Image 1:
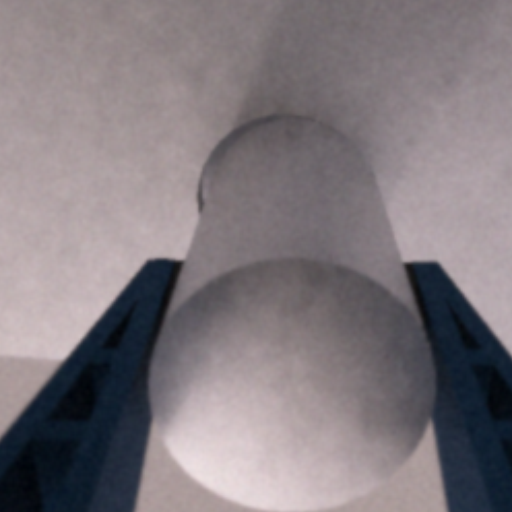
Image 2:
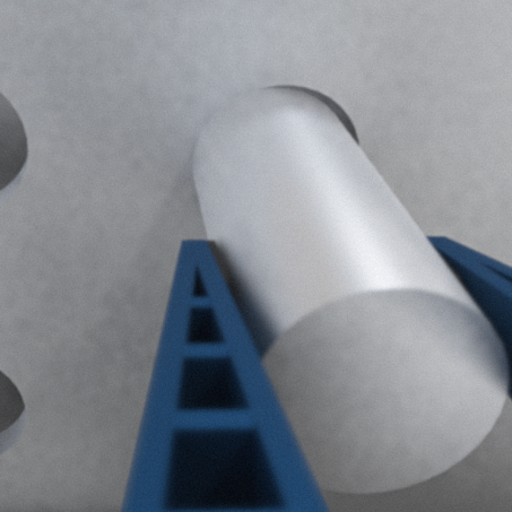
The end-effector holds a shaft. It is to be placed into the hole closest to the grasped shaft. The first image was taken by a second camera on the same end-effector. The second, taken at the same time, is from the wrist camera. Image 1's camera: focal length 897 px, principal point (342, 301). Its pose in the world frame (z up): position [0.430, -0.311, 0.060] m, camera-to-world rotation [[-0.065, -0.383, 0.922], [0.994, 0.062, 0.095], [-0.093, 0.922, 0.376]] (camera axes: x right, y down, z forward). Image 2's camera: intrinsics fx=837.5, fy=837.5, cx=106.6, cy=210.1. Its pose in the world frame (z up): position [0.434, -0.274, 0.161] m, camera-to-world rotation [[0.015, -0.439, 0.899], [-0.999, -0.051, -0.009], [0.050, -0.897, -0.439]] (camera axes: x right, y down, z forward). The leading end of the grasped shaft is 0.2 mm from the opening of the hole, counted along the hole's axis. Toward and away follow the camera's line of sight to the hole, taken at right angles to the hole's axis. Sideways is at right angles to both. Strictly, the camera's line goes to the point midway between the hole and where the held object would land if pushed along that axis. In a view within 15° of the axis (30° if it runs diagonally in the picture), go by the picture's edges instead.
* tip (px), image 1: (294, 202)
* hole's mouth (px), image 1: (285, 201)
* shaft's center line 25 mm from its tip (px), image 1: (294, 251)
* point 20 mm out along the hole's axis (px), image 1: (283, 239)
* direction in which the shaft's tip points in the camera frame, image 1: [-0.05, -0.38, 0.92]
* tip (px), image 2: (270, 162)
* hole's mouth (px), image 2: (278, 162)
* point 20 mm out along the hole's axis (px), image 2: (301, 209)
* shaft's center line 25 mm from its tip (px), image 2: (298, 223)
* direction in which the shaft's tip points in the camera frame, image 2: [0.00, -0.44, 0.90]
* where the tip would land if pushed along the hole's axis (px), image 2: (269, 162)
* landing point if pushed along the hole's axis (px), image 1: (294, 202)
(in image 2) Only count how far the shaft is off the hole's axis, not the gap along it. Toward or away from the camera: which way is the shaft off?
Toward the camera
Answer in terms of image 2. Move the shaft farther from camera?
Yes
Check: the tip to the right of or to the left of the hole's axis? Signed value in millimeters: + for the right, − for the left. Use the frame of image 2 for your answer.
-1.4
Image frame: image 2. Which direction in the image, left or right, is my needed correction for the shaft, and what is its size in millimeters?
Right, 1.4 mm
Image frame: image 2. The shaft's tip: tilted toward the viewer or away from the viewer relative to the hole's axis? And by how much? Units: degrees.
0°
